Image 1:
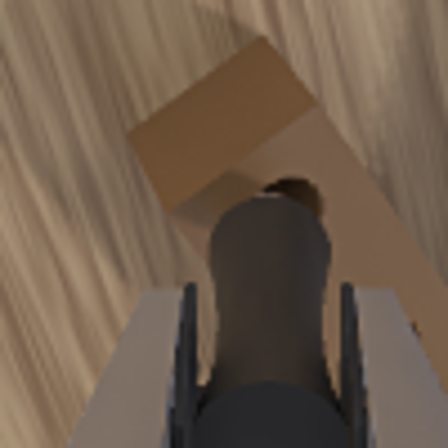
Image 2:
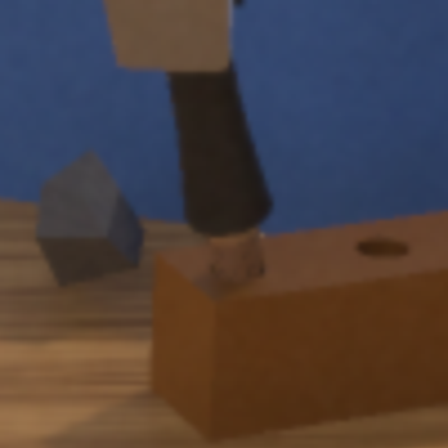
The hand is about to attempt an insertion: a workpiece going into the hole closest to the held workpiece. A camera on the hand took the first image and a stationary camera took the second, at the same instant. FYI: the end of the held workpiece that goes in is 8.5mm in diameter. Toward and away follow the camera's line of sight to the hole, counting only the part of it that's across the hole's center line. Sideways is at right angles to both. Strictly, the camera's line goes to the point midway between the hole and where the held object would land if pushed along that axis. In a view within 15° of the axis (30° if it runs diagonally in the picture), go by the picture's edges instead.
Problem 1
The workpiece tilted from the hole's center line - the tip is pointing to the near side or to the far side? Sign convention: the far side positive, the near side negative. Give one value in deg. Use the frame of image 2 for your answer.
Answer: 15
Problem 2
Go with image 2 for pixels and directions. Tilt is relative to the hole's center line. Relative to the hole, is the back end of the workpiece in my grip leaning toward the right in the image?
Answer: No
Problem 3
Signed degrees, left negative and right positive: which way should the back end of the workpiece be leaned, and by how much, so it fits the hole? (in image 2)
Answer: +11°
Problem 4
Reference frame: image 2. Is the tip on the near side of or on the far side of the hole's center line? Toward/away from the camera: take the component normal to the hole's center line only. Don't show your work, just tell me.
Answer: Near side
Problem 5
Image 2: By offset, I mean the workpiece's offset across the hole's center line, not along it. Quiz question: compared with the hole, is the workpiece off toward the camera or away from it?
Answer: Toward it
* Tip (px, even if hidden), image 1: [269, 223]
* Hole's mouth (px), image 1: [287, 211]
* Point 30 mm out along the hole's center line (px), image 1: [365, 330]
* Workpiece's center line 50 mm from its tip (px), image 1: [269, 385]
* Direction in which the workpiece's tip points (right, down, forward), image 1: [0.00, -0.37, 0.93]
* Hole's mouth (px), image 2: [237, 267]
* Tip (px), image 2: [239, 266]
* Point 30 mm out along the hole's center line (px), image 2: [245, 99]
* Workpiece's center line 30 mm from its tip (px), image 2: [210, 120]
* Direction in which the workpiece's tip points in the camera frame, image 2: [0.19, 0.80, 0.57]
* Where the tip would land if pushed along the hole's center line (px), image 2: [239, 274]
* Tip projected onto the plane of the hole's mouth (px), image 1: [266, 218]
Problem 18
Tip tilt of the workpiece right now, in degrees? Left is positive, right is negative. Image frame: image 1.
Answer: -9°
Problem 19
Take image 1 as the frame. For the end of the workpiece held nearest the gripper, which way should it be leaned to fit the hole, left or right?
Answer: right
